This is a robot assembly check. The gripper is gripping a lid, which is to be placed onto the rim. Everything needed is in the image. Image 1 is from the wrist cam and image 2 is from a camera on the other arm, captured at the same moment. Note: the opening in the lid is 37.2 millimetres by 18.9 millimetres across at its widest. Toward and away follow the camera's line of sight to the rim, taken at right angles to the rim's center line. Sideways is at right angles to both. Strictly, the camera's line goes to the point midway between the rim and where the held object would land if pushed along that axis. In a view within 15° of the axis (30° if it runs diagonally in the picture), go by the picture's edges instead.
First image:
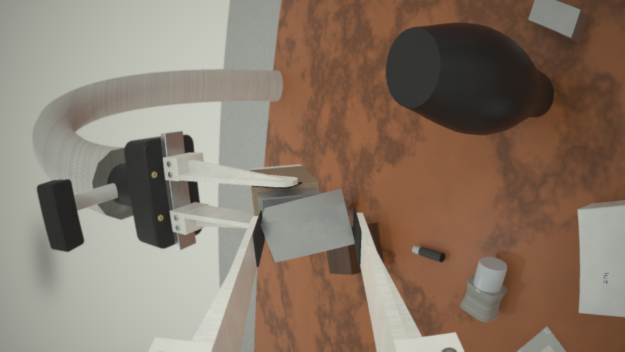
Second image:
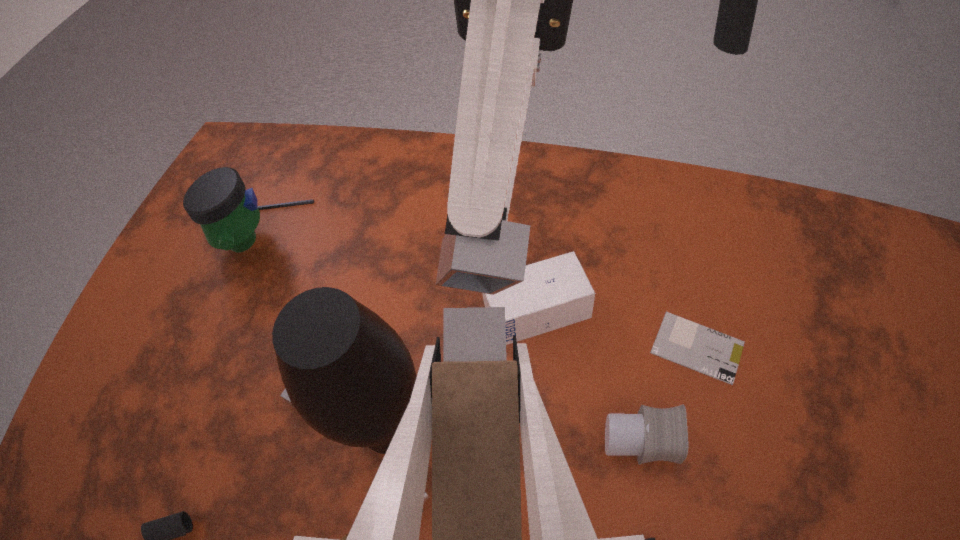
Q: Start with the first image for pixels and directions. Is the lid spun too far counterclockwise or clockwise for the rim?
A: Counterclockwise
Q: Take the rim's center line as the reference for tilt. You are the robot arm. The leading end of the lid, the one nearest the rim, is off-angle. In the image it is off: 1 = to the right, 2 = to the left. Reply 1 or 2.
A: 1
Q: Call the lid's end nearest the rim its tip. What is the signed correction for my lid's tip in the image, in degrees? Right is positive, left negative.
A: -14°
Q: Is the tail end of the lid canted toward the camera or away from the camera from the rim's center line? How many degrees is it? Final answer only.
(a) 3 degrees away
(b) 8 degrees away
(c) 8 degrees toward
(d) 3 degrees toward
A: a
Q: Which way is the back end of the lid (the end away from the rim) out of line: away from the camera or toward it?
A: Away from the camera
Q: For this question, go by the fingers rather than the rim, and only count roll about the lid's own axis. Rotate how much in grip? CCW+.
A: -14°
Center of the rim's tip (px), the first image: (291, 210)
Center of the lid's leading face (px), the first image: (308, 217)
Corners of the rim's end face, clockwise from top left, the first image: (258, 198), (321, 192), (322, 222), (261, 228)
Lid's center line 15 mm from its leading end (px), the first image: (308, 231)
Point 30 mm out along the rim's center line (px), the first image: (299, 227)
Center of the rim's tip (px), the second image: (476, 324)
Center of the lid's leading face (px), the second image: (475, 283)
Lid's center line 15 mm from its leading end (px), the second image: (480, 241)
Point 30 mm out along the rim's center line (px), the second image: (475, 239)
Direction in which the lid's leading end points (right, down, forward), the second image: [-0.13, 0.98, -0.17]
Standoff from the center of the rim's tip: 16.7 mm
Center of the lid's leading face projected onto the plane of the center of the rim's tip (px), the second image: (475, 330)
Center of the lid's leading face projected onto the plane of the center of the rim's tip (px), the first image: (303, 208)
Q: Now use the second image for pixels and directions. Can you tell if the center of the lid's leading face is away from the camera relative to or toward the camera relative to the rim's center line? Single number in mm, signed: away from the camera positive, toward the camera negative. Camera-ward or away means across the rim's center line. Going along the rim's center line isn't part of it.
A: 7.0
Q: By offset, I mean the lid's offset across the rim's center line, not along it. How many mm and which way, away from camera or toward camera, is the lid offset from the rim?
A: 7.0 mm away from the camera.
